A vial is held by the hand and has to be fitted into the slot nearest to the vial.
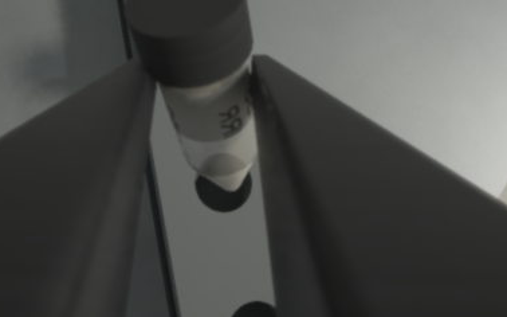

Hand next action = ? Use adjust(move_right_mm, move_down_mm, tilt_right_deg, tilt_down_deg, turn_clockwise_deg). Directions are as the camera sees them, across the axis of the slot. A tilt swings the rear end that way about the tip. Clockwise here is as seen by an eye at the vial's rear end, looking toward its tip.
adjust(0.8, -4.8, 12, 25, 0)
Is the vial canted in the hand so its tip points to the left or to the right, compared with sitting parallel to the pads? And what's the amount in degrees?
Right, 11°
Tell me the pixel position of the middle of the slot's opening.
(223, 182)
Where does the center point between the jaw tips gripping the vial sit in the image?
(203, 69)
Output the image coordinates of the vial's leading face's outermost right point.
(240, 181)
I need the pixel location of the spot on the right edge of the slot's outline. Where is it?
(252, 182)
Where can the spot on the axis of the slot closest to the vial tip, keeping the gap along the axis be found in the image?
(234, 157)
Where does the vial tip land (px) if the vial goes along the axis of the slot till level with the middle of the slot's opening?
(220, 201)
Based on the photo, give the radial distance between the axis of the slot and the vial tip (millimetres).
4.9 mm
